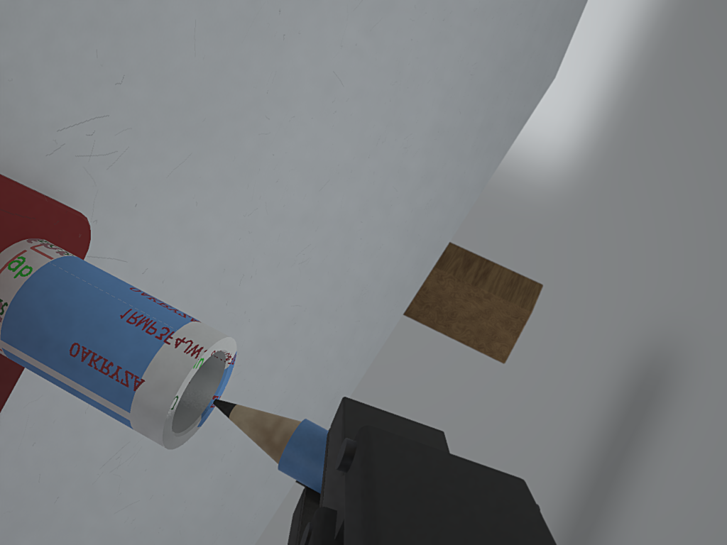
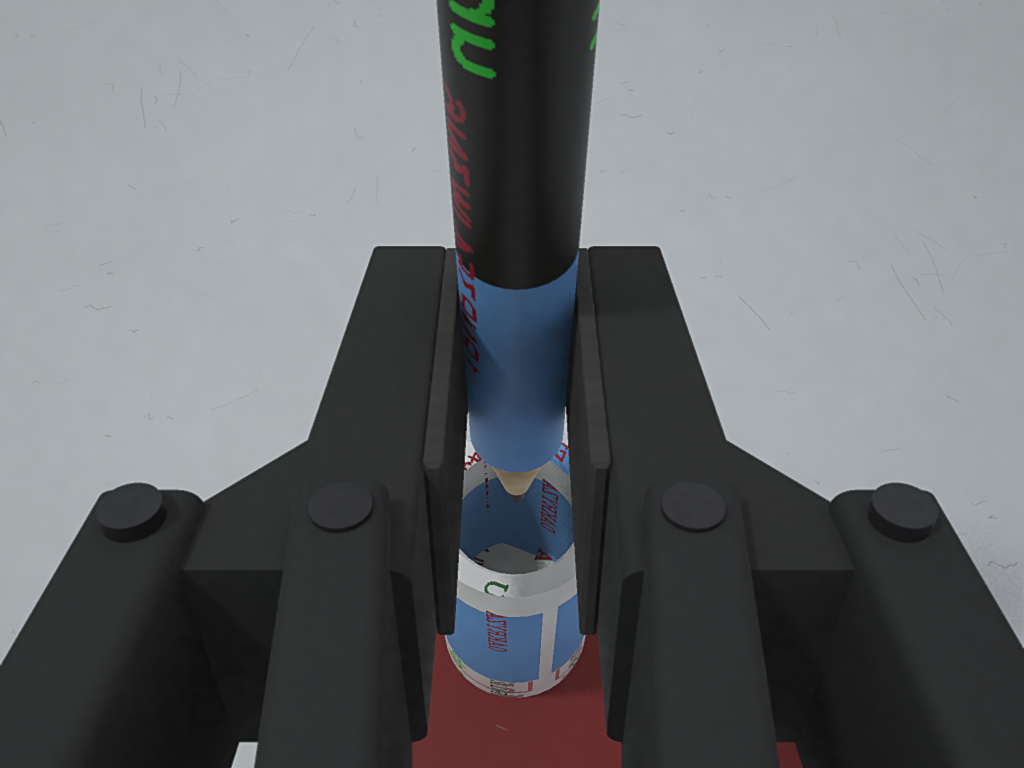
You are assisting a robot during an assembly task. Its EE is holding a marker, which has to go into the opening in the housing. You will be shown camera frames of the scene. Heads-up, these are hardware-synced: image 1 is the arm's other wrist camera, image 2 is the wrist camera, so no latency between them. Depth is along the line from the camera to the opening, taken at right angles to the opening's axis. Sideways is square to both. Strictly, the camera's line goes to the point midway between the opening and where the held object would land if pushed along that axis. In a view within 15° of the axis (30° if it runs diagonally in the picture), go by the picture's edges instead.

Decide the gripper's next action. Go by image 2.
It's lined up and straight, so slide it straight in.
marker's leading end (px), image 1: (214, 401)
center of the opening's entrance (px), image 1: (201, 392)
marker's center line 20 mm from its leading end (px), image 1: (294, 445)
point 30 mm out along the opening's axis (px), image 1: (322, 459)
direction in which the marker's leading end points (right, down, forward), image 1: [-0.88, -0.43, 0.19]
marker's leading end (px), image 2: (516, 499)
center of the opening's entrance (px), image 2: (514, 509)
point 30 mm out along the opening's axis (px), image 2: (514, 400)
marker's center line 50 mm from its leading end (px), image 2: (517, 276)
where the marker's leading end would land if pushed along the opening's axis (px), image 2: (516, 509)
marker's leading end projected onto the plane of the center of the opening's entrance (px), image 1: (201, 394)
